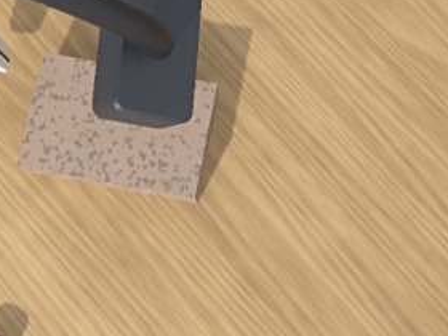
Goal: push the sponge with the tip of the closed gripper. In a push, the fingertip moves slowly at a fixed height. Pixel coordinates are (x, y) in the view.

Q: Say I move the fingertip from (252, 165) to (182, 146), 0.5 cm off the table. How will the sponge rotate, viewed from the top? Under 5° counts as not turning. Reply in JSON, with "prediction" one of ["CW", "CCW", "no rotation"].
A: {"prediction": "no rotation"}
